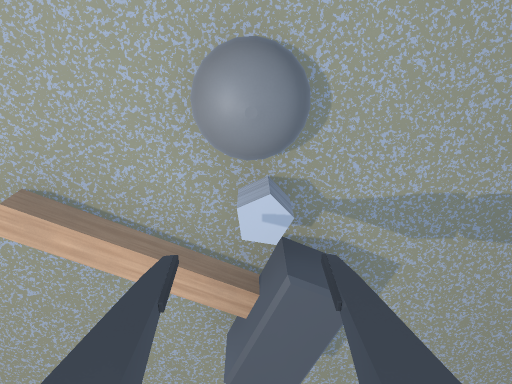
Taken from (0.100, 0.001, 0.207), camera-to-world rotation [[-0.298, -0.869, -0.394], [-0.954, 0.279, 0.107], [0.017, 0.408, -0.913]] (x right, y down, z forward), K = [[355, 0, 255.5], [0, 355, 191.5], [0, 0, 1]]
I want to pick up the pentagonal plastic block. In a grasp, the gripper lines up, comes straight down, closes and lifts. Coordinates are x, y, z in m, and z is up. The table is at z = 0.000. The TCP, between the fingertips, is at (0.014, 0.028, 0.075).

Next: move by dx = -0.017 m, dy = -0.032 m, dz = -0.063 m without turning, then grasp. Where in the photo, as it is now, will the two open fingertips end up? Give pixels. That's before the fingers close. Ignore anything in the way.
(256, 207) and (358, 206)

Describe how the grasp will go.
A finger hits the pentagonal plastic block on the way in.

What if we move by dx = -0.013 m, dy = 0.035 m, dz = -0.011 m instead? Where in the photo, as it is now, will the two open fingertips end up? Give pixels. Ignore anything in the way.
(127, 285) and (255, 284)

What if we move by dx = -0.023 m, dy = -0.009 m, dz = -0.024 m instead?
(220, 263) and (339, 262)

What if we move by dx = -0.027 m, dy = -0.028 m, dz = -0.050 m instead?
(256, 234) and (362, 233)

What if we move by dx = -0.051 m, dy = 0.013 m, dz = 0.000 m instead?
(194, 345) and (319, 344)

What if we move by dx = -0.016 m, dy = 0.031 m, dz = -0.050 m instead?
(156, 244) and (261, 244)

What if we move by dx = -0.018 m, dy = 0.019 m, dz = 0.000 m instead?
(155, 299) and (290, 298)

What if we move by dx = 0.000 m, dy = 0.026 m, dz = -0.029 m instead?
(143, 239) and (263, 238)

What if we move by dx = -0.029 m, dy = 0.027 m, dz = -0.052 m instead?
(171, 257) and (274, 256)
